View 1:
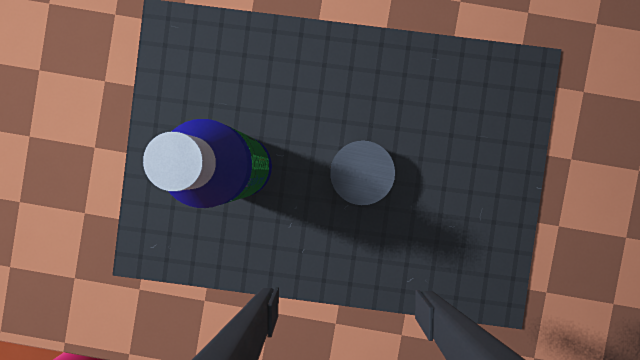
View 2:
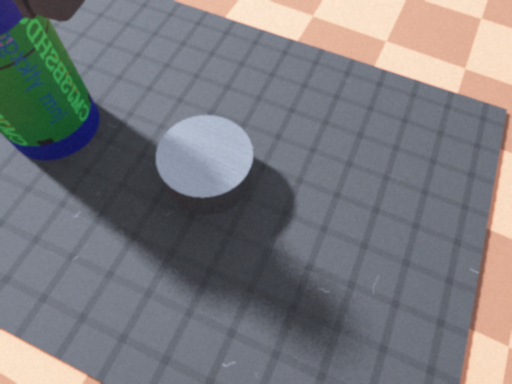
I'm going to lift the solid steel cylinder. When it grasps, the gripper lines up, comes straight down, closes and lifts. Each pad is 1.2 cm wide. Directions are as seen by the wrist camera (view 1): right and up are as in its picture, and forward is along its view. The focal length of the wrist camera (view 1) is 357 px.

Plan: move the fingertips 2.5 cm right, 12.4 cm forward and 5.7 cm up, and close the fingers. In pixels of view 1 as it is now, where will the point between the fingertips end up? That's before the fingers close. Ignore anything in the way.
(366, 173)

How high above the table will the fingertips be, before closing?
2.8 cm

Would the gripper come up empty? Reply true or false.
true
